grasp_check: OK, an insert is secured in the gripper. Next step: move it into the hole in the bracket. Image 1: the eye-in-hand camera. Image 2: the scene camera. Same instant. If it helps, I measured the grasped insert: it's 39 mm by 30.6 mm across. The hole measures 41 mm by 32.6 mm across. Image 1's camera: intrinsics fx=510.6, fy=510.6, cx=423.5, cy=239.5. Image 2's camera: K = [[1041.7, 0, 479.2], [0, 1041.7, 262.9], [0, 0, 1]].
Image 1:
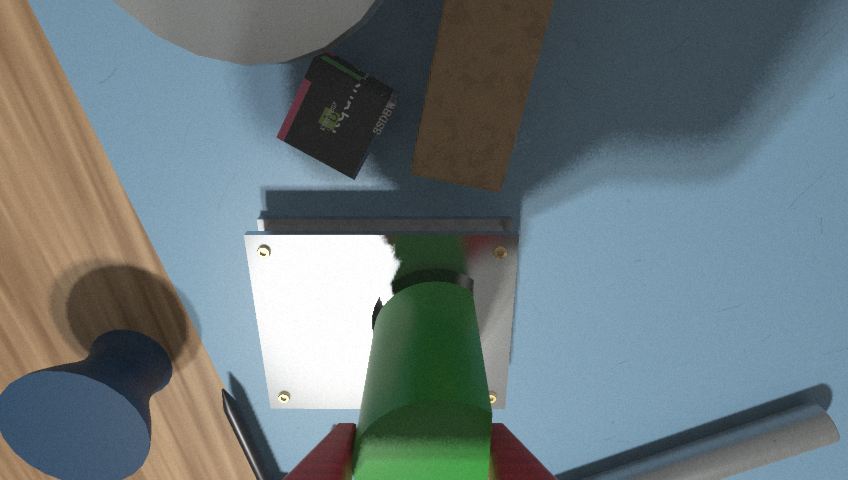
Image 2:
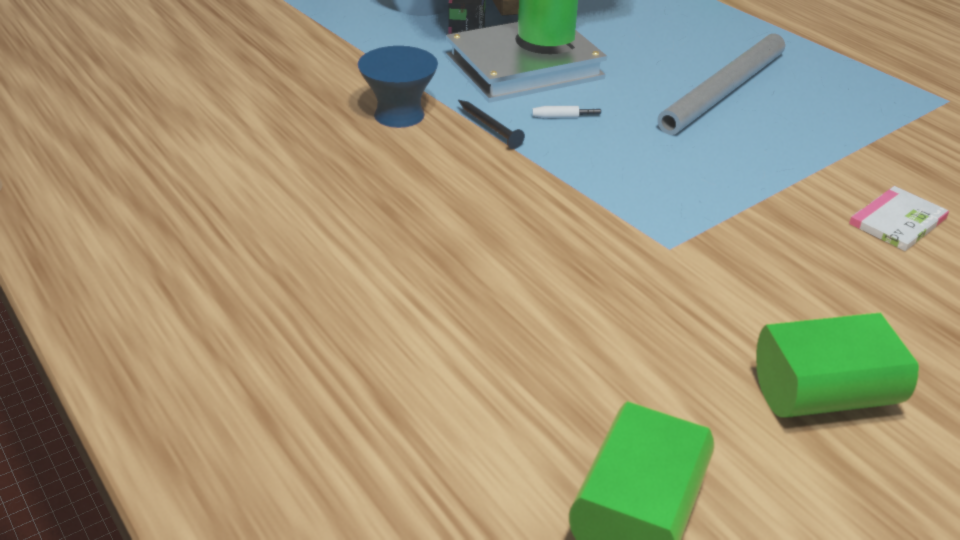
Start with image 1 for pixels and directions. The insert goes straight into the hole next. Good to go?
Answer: Yes. It's lined up and straight, so guide it straight in.
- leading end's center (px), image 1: [435, 335]
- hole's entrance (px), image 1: [434, 324]
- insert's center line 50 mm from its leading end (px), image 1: [438, 462]
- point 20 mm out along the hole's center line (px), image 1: [435, 363]
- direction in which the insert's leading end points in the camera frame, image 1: [0.01, -0.40, 0.92]
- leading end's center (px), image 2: [547, 32]
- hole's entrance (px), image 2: [546, 40]
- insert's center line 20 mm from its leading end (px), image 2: [549, 3]
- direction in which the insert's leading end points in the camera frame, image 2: [-0.02, 0.79, 0.61]
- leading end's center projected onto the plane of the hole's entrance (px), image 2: [547, 40]
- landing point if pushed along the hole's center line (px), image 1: [435, 326]
